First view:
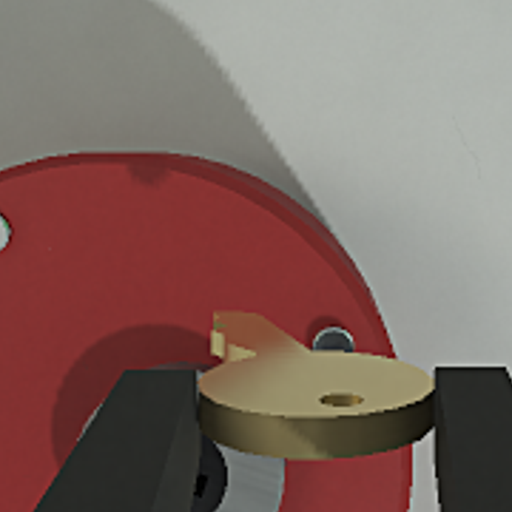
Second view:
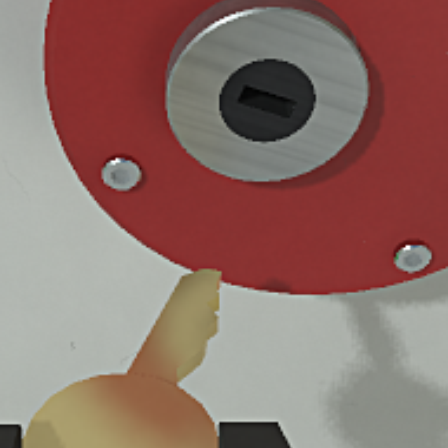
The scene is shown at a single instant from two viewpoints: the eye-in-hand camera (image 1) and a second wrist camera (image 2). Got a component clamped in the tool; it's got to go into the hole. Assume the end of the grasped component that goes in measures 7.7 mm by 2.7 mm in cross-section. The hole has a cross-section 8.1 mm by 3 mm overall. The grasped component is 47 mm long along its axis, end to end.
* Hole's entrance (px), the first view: (177, 477)
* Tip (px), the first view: (222, 321)
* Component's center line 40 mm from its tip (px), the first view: (332, 412)
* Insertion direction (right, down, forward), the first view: [-0.03, 0.06, 1.00]
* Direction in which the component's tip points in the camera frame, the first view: [-0.37, -0.01, 0.93]
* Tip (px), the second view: (213, 277)
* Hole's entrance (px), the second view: (267, 101)
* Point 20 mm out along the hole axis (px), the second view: (280, 184)
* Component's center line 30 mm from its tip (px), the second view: (138, 420)
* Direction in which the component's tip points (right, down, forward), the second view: [0.35, -0.50, 0.79]
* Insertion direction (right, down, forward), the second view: [0.02, -0.60, 0.80]
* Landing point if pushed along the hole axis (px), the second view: (210, 225)
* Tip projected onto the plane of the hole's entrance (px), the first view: (230, 308)

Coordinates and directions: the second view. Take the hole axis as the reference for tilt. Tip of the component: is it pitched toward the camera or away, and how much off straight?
Away, 7°

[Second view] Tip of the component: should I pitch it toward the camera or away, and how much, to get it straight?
Toward, 7°

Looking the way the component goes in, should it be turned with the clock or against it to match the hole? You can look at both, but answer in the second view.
With it

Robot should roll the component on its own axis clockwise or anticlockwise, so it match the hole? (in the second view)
clockwise

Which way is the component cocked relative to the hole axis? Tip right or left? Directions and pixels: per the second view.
Right

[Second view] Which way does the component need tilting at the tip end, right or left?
Left

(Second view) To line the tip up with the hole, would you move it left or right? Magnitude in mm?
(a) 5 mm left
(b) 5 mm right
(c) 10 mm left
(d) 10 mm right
d

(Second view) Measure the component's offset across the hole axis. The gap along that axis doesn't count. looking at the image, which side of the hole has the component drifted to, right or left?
left

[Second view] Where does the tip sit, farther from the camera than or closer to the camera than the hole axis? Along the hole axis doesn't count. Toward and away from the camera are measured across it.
Farther
